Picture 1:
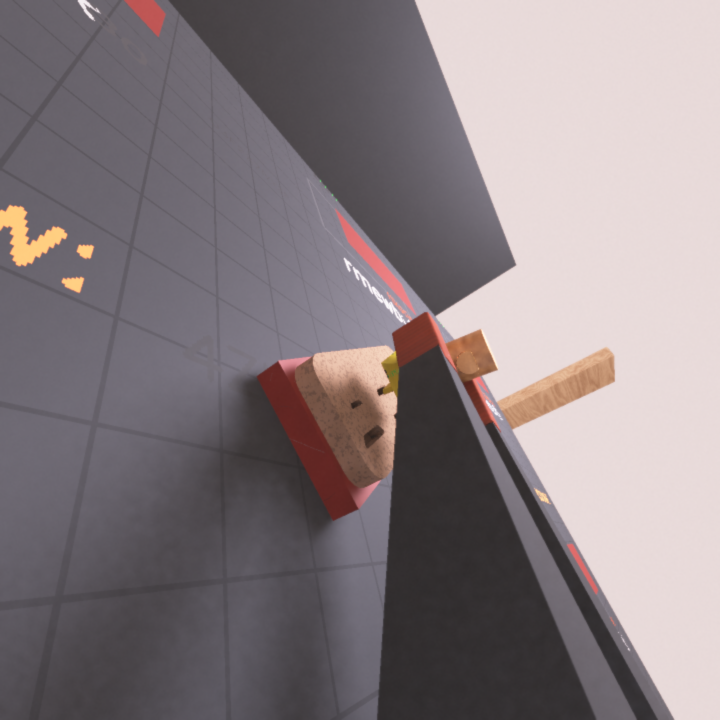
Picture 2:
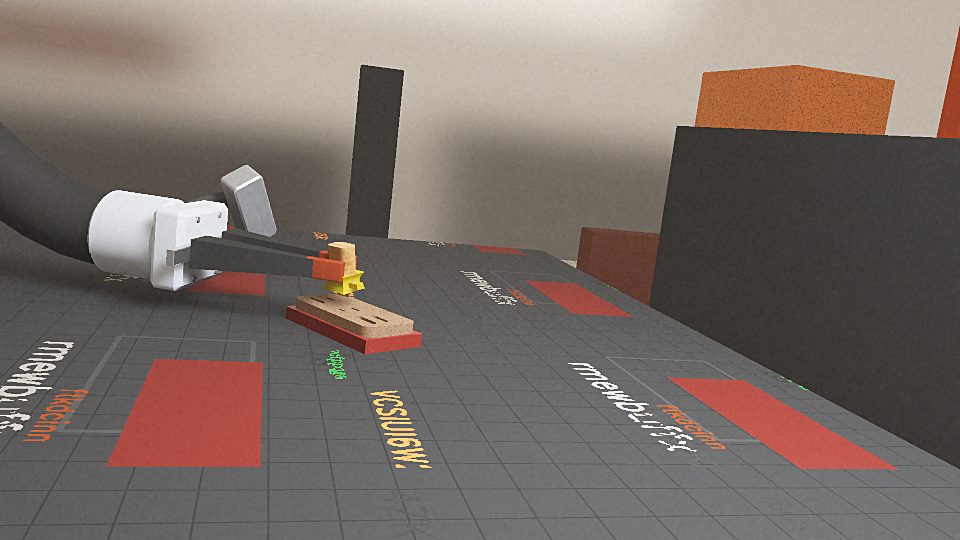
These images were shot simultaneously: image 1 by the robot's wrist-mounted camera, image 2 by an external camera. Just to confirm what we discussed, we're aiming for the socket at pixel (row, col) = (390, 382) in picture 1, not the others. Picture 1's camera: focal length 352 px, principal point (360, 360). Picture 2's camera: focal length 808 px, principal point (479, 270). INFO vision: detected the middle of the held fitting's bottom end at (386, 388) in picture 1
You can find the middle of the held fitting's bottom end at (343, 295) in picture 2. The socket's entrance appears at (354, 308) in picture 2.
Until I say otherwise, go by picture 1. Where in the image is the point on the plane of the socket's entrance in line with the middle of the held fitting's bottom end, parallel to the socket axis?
(372, 396)
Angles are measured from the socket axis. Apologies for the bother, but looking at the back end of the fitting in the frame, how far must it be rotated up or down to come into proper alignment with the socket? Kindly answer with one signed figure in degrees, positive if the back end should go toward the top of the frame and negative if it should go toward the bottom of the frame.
+8°
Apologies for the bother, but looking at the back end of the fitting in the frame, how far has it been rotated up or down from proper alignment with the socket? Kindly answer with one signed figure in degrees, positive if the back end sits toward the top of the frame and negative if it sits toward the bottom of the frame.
-8°
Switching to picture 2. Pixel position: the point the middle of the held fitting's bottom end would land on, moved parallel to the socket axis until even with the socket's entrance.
(342, 304)
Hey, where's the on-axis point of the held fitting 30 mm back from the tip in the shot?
(342, 257)
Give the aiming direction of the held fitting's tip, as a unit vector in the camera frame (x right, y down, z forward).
[-0.01, 0.96, 0.27]
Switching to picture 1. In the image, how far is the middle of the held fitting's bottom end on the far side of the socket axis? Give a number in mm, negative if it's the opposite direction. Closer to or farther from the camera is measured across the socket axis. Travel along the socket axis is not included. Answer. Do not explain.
-14
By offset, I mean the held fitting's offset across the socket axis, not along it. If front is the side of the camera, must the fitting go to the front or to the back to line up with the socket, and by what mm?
To the back, 14 mm.
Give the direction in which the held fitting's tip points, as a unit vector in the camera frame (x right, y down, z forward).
[-0.86, 0.37, 0.35]
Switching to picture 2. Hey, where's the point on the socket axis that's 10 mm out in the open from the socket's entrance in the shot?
(355, 295)
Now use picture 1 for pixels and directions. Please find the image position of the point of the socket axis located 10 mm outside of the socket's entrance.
(402, 378)
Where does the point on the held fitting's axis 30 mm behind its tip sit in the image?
(462, 358)
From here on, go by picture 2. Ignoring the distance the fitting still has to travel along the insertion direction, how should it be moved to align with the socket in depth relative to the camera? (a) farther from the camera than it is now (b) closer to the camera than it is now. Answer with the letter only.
b
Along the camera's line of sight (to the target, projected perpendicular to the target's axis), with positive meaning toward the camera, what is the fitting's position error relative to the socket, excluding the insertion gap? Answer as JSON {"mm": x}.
{"mm": -11}
